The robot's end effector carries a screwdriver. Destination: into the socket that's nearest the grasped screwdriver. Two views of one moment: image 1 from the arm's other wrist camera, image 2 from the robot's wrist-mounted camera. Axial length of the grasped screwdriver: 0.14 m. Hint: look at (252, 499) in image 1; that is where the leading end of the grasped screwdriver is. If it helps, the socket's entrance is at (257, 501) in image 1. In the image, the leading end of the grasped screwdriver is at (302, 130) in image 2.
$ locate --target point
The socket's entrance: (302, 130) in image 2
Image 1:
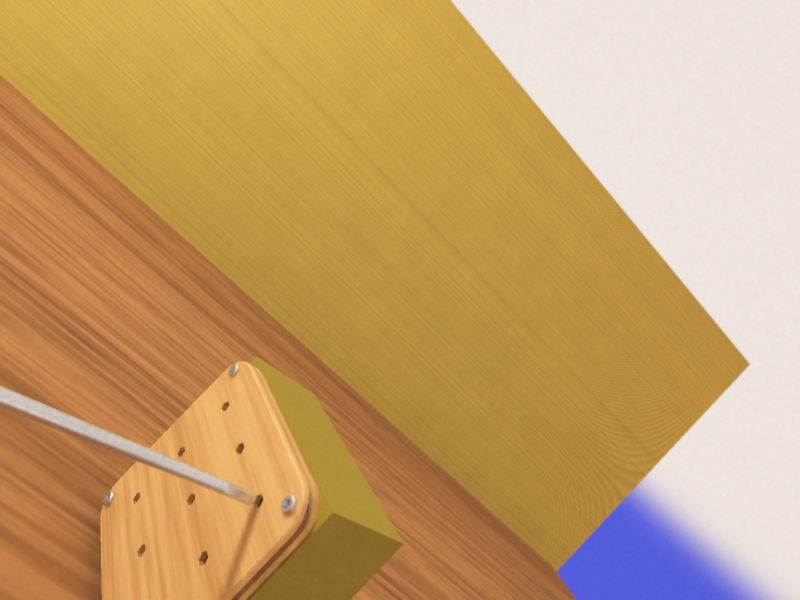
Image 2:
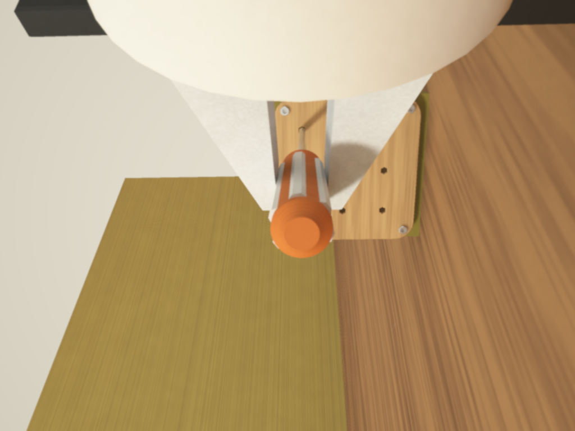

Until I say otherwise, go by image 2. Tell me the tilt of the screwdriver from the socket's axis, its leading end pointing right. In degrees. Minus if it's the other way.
0
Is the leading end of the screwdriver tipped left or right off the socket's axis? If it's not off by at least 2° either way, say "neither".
neither
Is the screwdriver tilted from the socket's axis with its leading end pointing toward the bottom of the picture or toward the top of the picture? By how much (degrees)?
0°
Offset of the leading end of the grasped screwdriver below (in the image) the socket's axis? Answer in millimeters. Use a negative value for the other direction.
0.0
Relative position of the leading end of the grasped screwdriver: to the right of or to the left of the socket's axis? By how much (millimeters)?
0.0 mm
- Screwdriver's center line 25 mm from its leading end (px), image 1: (173, 467)
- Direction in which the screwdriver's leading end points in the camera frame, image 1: [0.54, 0.55, 0.64]
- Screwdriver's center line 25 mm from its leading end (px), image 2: (302, 139)
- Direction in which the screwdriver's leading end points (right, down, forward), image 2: [0.03, -0.32, 0.95]
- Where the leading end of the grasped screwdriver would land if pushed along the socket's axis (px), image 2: (302, 130)
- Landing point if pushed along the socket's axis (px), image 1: (257, 501)
